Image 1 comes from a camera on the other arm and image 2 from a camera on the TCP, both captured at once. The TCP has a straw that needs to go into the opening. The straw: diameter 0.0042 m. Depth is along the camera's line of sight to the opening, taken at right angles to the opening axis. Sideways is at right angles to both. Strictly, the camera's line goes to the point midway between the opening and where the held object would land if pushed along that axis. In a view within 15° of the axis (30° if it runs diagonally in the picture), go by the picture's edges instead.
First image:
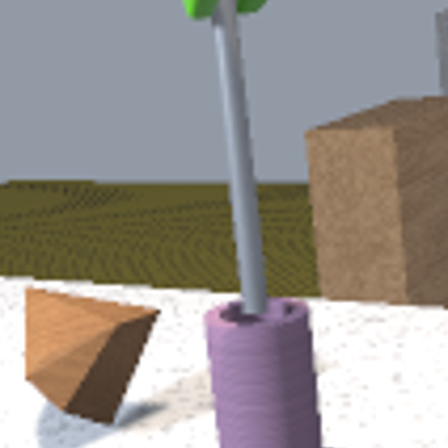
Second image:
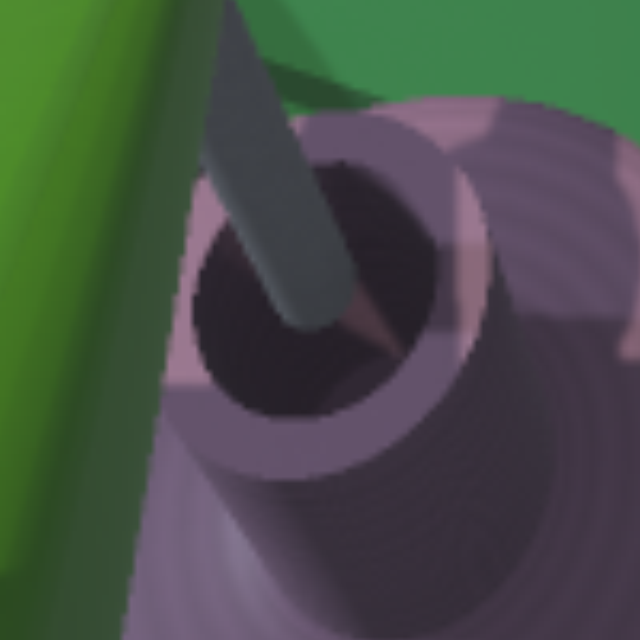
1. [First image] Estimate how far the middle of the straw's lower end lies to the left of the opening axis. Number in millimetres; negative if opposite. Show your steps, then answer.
Tip at x=256, y=311, opening at x=256, y=311
Gap along the axis ≈ 0.2 mm
Pushed straight in, it lands at x=256, y=311
Its miss has a component of 0.0 px right
Scale that way ≈ 6.01 px/mm
Offset = 0.0 / 6.01 = 0.0 mm
Final answer: 0.0
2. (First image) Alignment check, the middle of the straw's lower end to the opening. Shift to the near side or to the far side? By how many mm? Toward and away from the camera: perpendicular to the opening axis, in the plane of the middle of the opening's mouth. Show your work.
The first image: tip at x=256, y=311, opening at x=256, y=311
The second image: tip at x=315, y=285, opening at x=315, y=286
Let g be the gap along the axis, d the offset away from the first image's camera, and s the offset to the right in the first image
s ≈ 0.0 mm
In the first image it looks 0.1 mm out along the axis: 0.96 g + 0.29 d = 0.1
In the second image it looks 0.0 mm across the axis (right is positive): 0.85 d + 0.53 s = 0.0
Solving: g = 0.1 mm, d = 0.0 mm
Final answer: 0.0 mm
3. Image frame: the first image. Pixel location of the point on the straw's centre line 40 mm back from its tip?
x=230, y=73
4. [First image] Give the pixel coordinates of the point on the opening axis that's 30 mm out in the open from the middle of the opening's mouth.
x=237, y=135
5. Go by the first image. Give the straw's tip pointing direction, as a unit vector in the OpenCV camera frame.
[0.11, 0.98, 0.18]
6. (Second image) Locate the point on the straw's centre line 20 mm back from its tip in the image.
x=241, y=133
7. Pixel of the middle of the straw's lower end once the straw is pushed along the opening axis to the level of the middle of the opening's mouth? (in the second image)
x=315, y=286
